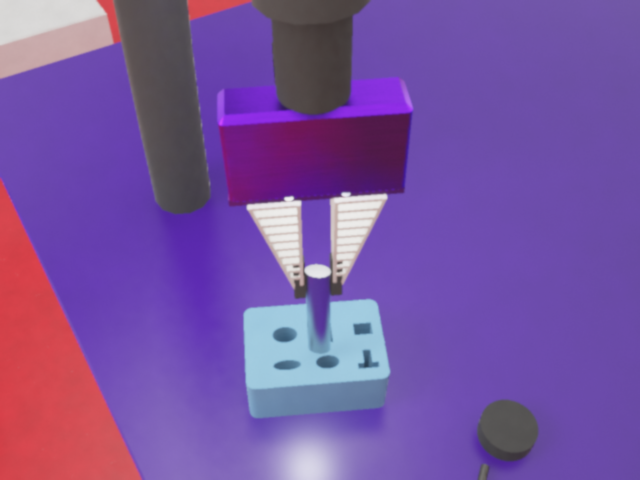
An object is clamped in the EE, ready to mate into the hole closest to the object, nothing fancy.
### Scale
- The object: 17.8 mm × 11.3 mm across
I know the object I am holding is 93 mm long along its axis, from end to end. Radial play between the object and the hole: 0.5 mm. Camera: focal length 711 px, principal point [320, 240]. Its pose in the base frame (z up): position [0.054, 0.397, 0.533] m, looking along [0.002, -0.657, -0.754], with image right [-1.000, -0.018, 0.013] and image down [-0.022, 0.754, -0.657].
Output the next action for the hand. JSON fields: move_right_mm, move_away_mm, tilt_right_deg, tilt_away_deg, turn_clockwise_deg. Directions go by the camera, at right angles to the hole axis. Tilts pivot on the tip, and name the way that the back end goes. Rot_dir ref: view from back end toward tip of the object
{"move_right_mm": 6.9, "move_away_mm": -6.0, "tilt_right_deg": 1, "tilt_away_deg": -2, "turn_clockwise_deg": -13}
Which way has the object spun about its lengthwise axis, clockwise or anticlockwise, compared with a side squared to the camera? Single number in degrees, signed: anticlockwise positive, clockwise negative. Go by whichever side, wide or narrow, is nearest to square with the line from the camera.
-8.8
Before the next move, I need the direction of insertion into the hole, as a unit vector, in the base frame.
[0.00, 0.00, -1.00]
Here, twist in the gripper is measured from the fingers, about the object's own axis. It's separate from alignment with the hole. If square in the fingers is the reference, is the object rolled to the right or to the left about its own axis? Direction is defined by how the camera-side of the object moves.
Left
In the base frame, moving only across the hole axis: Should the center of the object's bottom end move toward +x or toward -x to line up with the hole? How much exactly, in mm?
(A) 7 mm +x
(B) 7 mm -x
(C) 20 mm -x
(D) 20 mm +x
B
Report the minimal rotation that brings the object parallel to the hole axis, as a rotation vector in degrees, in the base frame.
[-2, -1, 0]
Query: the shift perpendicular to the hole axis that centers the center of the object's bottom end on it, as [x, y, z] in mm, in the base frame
[-6.9, 6.0, 0.0]
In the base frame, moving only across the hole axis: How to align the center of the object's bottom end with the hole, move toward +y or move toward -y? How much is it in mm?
6 mm +y
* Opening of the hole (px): [327, 361]
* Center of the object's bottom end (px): [319, 347]
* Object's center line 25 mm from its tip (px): [318, 328]
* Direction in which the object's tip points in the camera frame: [0.01, 0.68, 0.73]
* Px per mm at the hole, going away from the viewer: 1.1
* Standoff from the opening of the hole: 11 mm
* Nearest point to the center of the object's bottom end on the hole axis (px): [328, 354]
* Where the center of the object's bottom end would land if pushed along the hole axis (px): [319, 355]
